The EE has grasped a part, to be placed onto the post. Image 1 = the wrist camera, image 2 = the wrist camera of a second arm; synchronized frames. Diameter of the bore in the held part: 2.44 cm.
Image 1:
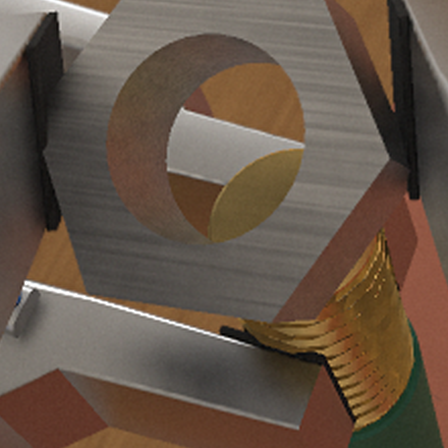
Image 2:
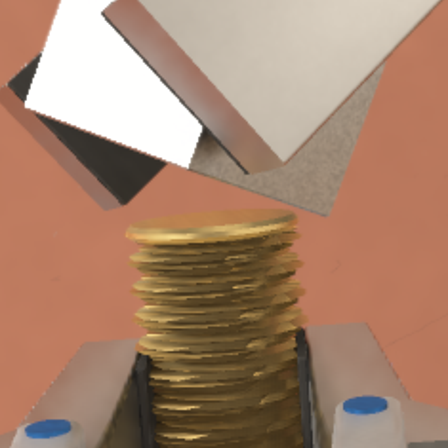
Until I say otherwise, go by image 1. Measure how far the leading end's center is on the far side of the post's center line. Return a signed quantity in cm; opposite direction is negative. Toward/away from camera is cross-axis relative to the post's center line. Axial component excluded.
0.64
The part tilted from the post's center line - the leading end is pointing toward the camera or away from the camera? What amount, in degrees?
Away, 21°
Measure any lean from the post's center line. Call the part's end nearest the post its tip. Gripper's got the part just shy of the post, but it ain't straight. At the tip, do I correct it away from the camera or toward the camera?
Toward
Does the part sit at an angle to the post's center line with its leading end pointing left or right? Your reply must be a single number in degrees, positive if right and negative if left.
13
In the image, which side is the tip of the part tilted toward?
Right
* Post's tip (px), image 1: [291, 221]
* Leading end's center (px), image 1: [254, 154]
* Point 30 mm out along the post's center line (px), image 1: [247, 98]
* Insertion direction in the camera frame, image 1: [0.15, 0.66, 0.74]
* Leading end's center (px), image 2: [174, 160]
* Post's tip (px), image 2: [212, 218]
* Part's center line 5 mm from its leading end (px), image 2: [187, 123]
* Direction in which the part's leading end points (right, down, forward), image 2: [-0.34, 0.94, 0.05]
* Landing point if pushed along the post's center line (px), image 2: [180, 224]
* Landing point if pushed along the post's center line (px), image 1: [265, 186]
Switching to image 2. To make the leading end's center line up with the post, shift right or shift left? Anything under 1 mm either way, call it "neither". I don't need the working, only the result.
Right
